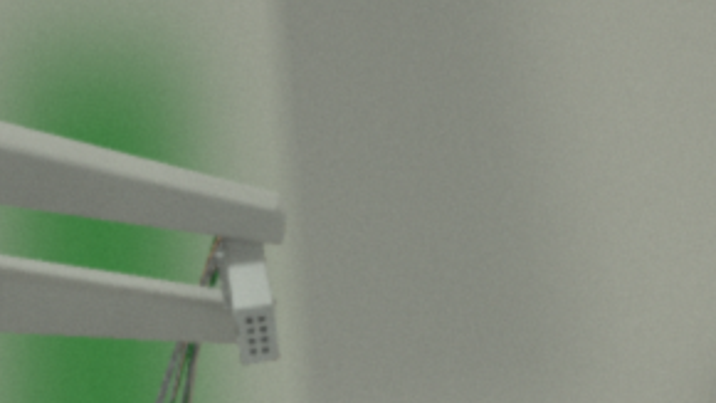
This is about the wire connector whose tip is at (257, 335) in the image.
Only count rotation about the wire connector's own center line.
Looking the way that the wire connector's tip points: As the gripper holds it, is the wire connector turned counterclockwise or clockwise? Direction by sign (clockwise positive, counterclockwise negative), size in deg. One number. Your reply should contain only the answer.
12
